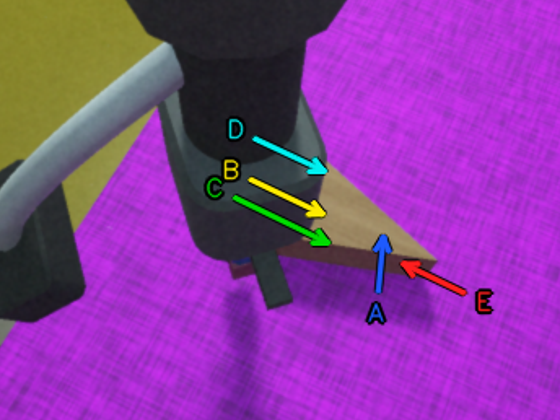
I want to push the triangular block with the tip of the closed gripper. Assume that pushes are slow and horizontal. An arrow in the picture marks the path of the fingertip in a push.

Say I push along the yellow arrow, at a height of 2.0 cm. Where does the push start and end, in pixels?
From (250, 179) to (322, 214)

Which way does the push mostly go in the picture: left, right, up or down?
right

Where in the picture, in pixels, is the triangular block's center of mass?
(336, 224)

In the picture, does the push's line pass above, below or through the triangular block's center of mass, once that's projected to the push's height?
Through it

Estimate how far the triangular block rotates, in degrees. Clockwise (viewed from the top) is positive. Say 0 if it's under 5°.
0
